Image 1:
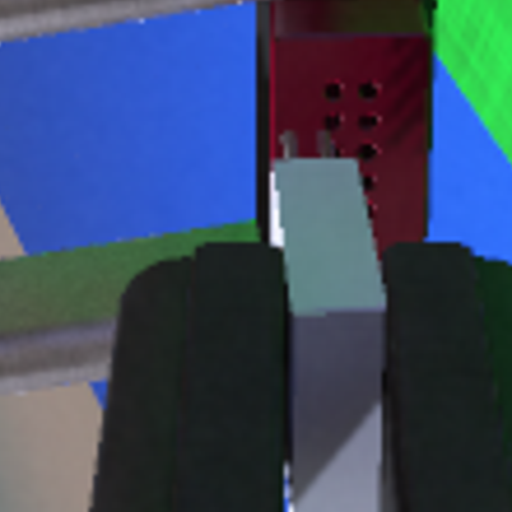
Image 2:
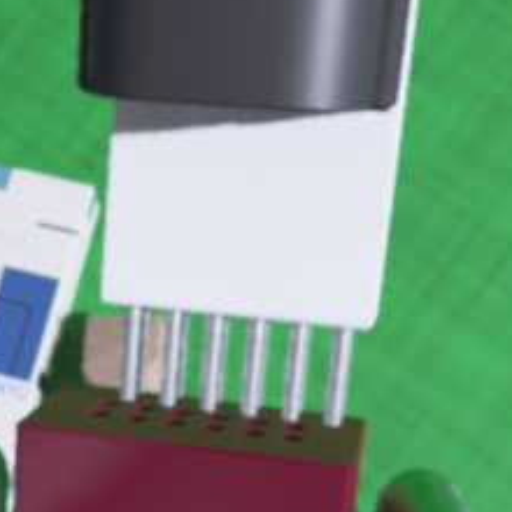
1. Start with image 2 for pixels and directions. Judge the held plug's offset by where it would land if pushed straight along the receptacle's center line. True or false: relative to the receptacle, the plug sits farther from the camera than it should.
False
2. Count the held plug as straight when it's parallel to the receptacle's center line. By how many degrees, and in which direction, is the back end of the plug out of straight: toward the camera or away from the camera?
3°, away from the camera
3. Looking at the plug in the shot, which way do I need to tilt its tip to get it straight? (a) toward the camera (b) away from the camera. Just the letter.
b
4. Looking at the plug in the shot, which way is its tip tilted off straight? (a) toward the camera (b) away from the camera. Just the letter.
a
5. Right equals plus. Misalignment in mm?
2.9 mm
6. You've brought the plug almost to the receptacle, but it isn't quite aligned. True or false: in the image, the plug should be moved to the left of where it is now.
True
